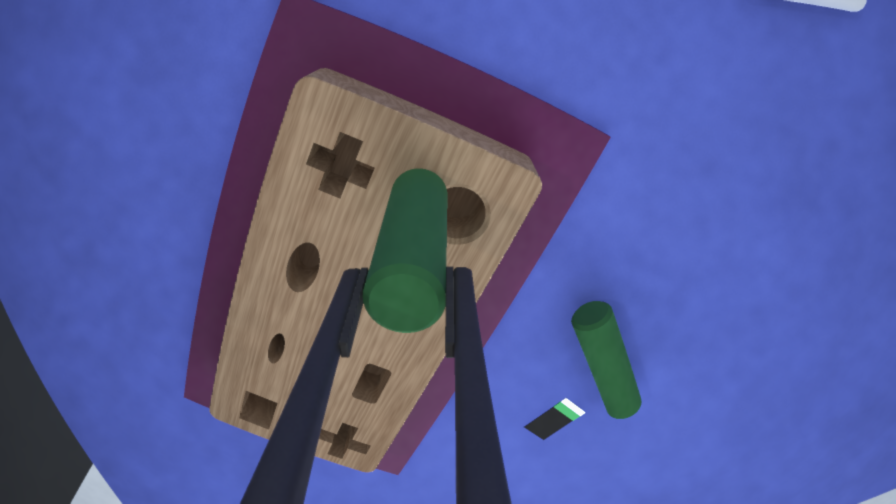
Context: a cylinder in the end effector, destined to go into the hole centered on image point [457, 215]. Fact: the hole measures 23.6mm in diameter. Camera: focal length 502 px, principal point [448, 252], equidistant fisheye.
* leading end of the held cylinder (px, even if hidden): [419, 193]
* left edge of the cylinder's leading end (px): [396, 192]
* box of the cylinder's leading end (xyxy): [396, 171, 442, 214]
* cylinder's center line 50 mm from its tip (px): [410, 252]
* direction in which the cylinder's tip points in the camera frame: [0.00, -0.48, 0.88]
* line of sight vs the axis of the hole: 24 degrees
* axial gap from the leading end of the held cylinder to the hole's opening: 0.3 mm

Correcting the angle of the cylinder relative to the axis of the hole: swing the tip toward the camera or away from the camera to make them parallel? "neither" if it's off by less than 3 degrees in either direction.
neither

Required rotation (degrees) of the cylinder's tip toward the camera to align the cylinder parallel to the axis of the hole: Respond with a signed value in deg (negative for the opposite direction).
-1

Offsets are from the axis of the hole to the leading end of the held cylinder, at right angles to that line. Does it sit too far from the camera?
No.

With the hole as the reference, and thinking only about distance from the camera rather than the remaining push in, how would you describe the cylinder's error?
Closer to the camera than the target
